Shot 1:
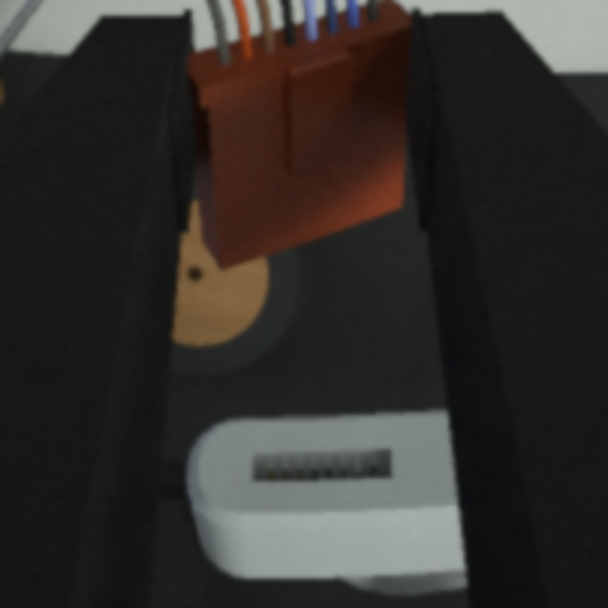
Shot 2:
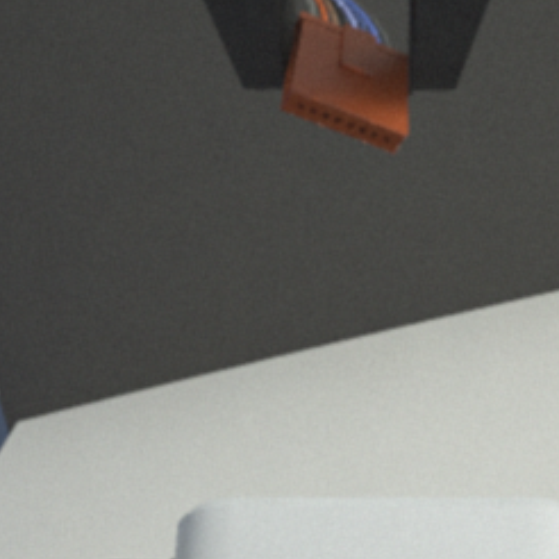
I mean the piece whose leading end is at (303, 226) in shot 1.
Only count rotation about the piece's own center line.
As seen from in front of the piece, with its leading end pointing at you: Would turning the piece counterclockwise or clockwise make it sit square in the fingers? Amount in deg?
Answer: counterclockwise, 27 deg
